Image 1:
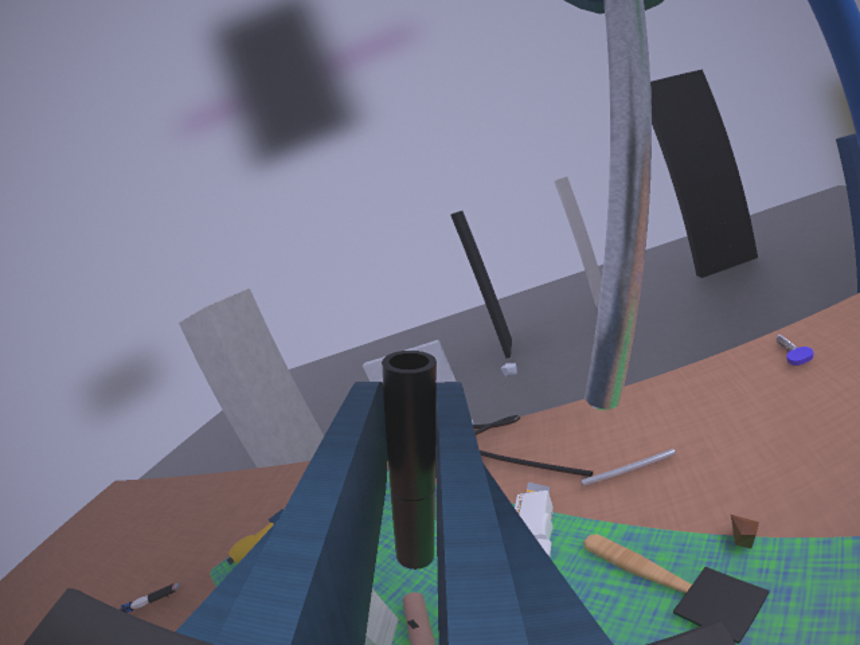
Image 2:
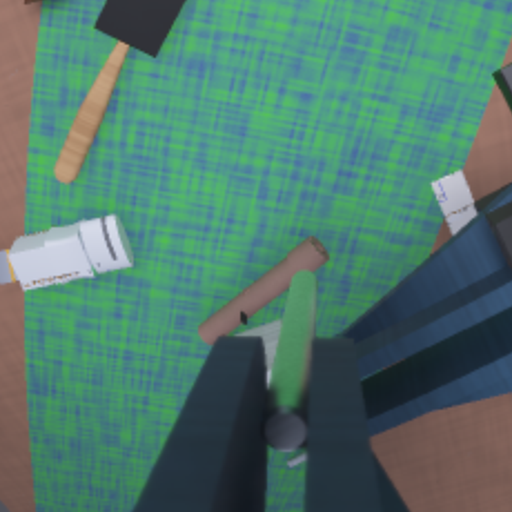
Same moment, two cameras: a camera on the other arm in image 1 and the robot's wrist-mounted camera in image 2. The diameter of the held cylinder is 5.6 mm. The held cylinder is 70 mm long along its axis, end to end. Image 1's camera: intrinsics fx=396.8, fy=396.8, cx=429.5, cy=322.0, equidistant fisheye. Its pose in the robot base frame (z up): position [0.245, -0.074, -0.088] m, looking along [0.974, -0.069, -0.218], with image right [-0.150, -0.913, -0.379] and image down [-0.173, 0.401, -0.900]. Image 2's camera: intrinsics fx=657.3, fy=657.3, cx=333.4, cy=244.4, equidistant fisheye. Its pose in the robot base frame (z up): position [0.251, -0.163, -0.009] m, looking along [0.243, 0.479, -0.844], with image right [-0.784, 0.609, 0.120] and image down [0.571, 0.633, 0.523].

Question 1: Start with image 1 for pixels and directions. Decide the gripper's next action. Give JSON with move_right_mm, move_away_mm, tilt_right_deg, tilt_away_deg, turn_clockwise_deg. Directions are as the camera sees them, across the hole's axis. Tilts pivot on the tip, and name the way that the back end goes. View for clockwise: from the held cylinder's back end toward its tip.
{"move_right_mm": -32.0, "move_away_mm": 10.4, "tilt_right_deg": 0, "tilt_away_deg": 0, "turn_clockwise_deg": 0}
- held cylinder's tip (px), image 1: (601, 403)
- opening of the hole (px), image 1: (409, 361)
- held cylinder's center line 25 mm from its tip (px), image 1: (626, 234)
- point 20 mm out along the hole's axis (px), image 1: (407, 248)
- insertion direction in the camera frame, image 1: [0.00, 0.95, 0.33]
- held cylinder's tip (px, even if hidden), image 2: (304, 282)
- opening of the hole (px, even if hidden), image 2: (306, 429)
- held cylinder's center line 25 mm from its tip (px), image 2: (300, 315)
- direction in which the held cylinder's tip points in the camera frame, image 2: [-0.01, -0.17, 0.99]
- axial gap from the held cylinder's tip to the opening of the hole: 0.1 mm
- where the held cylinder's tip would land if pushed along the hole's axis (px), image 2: (304, 282)
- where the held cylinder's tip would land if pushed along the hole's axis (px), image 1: (601, 403)
